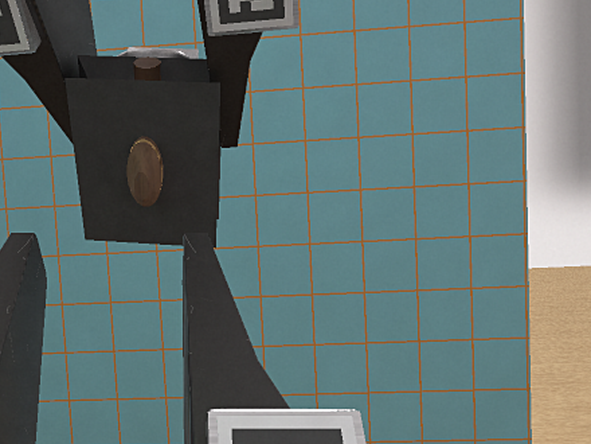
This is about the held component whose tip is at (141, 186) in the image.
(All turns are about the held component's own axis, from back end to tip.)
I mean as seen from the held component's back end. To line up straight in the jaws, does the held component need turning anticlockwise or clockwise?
Clockwise

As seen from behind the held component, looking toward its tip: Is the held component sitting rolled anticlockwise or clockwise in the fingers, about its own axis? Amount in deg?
Anticlockwise, 7°

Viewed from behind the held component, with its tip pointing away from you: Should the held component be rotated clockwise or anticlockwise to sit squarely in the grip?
Clockwise

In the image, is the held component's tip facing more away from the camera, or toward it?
Toward
